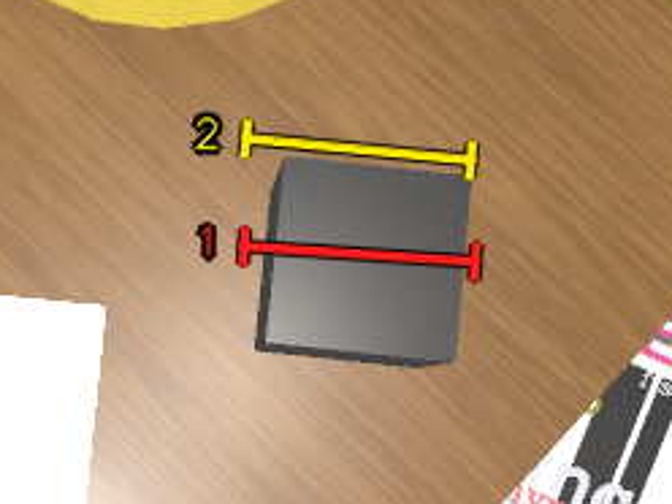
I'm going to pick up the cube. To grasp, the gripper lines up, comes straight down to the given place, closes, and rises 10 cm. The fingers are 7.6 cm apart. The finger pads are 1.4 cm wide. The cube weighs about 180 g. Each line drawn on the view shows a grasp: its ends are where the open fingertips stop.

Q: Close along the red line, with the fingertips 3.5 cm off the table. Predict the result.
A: It's held firmly, and lifts cleanly.
